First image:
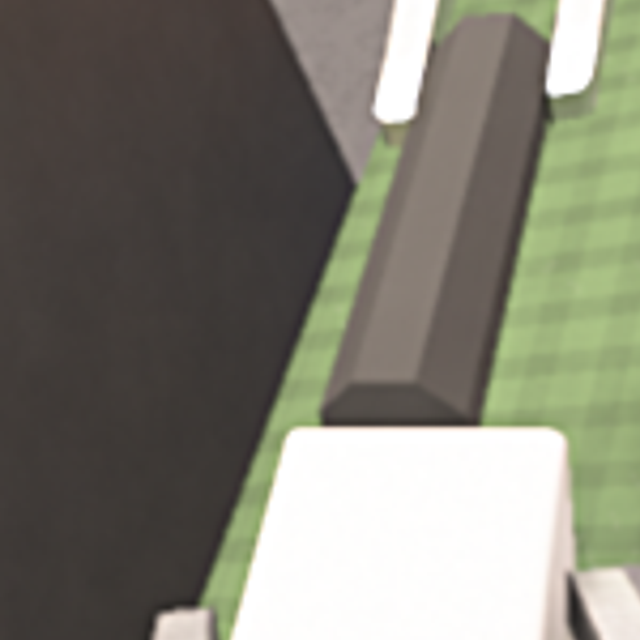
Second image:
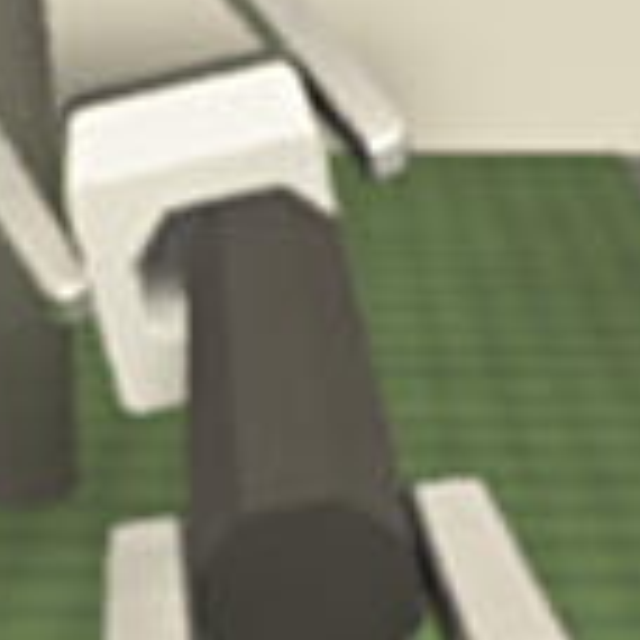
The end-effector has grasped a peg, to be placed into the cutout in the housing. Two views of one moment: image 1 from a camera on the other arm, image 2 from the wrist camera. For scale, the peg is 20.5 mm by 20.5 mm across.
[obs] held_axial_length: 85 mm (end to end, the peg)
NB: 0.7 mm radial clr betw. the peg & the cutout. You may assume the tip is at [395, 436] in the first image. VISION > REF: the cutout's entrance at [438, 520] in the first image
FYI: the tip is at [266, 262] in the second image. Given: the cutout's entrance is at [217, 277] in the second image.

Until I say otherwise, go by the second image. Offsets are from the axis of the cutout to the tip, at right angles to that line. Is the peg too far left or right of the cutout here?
right
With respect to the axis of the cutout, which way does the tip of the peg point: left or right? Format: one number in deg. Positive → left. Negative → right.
-2
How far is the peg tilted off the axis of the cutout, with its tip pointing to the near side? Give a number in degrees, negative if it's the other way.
1
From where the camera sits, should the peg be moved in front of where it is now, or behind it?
behind
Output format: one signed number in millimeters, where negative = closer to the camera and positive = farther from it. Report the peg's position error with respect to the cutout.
-4.7
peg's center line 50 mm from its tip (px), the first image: [458, 202]
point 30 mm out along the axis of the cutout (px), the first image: [467, 360]
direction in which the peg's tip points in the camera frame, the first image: [-0.24, 0.81, -0.53]
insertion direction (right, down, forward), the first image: [-0.21, 0.82, -0.54]
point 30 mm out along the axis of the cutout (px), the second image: [231, 362]
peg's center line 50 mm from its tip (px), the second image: [287, 430]
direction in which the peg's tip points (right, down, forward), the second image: [-0.02, -0.54, 0.84]
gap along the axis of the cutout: 10.8 mm
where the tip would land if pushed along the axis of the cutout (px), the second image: [259, 235]
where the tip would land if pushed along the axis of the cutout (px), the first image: [382, 496]
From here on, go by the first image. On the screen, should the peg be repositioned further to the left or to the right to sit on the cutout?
It should be repositioned further to the right.
